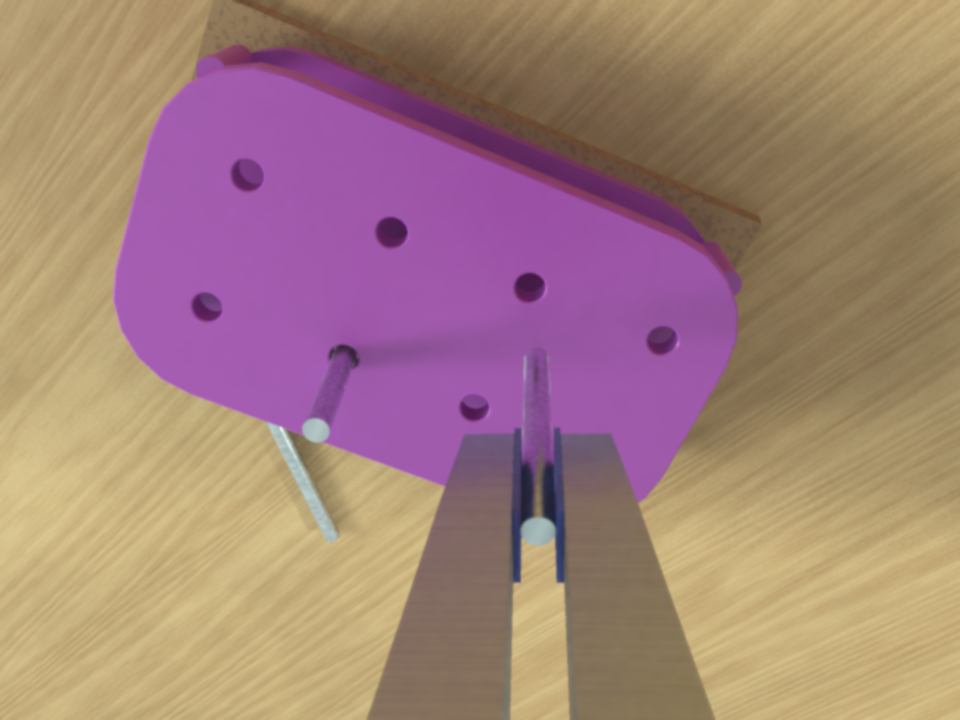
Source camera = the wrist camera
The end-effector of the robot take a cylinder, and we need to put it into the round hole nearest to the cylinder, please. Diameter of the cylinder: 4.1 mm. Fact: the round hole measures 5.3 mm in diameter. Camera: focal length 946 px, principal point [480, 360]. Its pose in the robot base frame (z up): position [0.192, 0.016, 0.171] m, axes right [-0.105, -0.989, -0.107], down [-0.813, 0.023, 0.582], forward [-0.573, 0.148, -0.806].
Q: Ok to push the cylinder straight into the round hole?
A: Not yet. Move the cylinder 8 mm to the near side. Then slide it straight in.
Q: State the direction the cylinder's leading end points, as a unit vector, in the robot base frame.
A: [-0.15, 0.07, -0.99]
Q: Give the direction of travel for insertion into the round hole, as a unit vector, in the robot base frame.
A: [-0.18, 0.10, -0.98]
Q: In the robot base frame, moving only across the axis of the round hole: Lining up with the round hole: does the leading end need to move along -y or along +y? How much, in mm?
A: 0 mm
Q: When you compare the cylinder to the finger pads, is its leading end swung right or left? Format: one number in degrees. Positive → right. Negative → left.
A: 0
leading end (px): [536, 353]
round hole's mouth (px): [530, 287]
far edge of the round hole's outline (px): [531, 302]
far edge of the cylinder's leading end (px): [537, 361]
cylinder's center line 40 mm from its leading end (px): [537, 494]
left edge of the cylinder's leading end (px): [528, 354]
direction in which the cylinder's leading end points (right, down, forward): [0.05, -0.45, 0.89]
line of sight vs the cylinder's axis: 26°
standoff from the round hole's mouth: 9 mm
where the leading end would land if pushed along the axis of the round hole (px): [535, 331]
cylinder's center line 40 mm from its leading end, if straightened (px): [544, 485]
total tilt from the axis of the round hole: 2°
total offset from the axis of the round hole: 8 mm
